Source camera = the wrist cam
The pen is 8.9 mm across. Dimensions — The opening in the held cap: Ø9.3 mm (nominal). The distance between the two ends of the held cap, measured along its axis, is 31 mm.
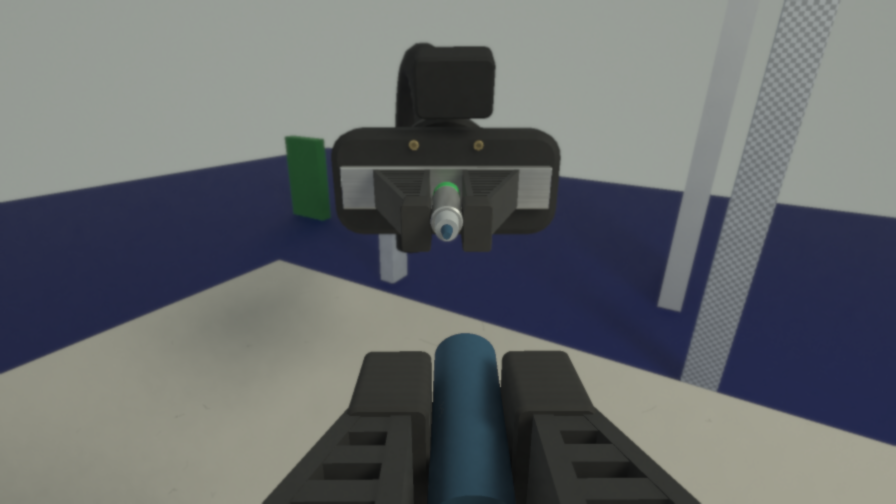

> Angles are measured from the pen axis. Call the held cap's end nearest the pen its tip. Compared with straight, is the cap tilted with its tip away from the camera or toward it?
It's tilted with its tip toward the camera.
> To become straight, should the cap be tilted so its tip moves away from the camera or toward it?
It should be tilted so its tip moves away from the camera.
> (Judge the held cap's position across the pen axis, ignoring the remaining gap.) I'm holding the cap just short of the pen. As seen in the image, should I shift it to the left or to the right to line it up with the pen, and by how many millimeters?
To the left, 3.1 mm
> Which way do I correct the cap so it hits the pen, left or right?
left
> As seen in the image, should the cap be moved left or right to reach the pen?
Left
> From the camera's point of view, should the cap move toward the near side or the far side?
Toward the near side.
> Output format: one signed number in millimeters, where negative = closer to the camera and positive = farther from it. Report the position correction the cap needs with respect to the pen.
-1.8
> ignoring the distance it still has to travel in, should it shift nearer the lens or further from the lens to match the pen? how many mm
nearer the lens, 1.8 mm
